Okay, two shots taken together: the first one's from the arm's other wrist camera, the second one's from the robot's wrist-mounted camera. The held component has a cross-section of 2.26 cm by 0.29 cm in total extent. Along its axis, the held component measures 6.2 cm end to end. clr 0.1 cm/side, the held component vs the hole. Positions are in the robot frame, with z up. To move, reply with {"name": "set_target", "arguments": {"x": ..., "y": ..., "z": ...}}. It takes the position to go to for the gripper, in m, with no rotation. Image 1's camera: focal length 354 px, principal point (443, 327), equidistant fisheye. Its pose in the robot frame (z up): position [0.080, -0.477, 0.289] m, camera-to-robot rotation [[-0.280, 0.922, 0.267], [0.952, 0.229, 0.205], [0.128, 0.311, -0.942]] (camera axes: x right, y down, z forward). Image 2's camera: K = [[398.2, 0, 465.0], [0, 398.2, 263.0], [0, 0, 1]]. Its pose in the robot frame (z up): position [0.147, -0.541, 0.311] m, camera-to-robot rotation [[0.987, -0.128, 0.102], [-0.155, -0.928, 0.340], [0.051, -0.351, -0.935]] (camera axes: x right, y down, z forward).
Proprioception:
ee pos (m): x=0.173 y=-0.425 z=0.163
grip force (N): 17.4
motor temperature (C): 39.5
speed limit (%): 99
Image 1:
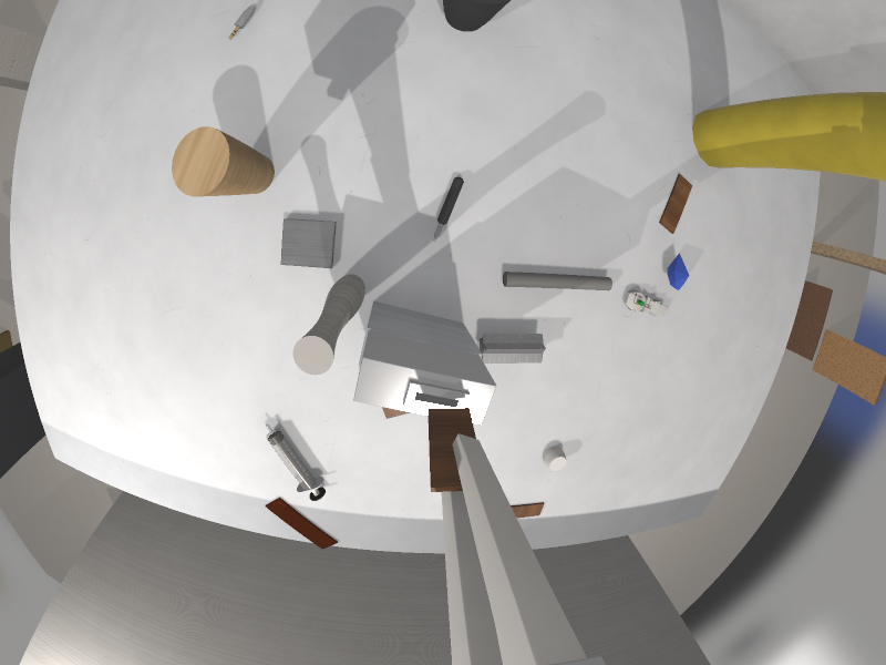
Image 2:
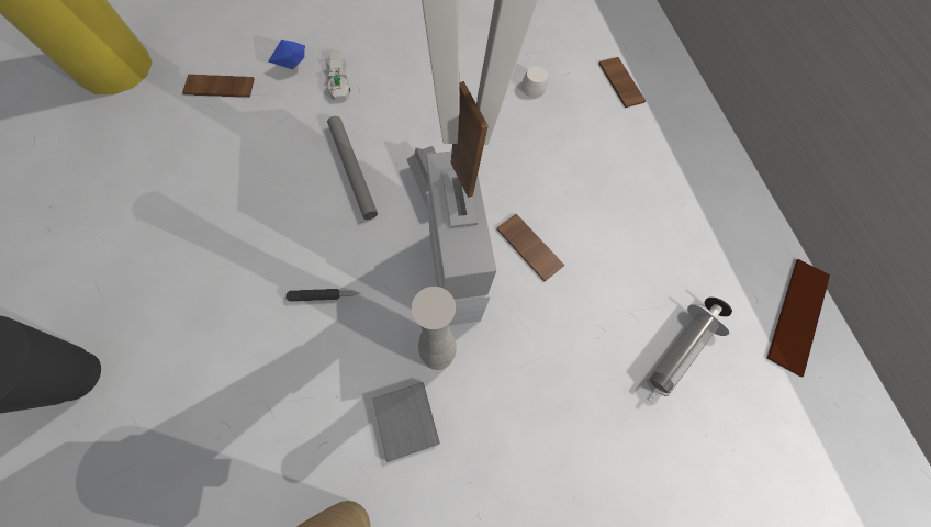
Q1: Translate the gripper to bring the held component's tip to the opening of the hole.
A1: {"name": "set_target", "arguments": {"x": 0.171, "y": -0.432, "z": 0.157}}
